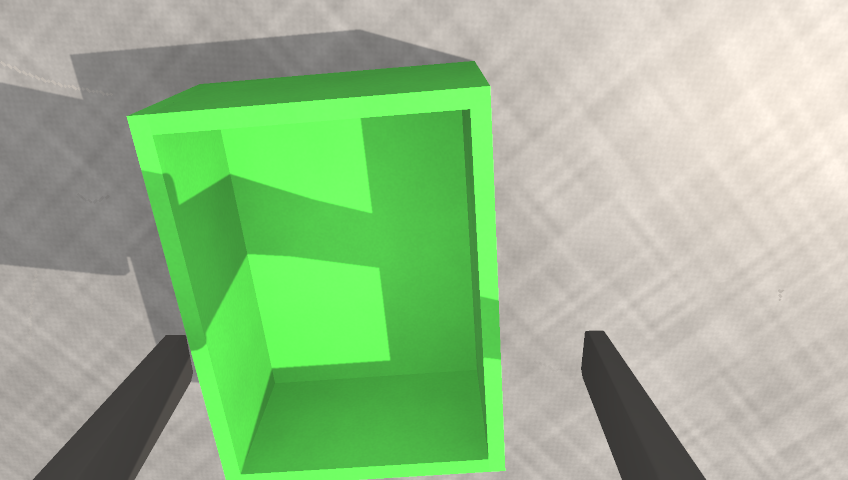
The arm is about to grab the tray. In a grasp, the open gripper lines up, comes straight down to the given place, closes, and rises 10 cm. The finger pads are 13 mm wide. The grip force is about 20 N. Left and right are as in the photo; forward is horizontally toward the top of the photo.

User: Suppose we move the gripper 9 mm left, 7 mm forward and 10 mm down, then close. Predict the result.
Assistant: It's held firmly, and lifts cleanly.

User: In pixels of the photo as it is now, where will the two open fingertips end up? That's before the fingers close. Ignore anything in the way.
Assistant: (164, 302) and (538, 298)

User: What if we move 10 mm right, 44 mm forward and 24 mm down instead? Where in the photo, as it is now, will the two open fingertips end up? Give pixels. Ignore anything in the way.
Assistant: (242, 134) and (621, 130)
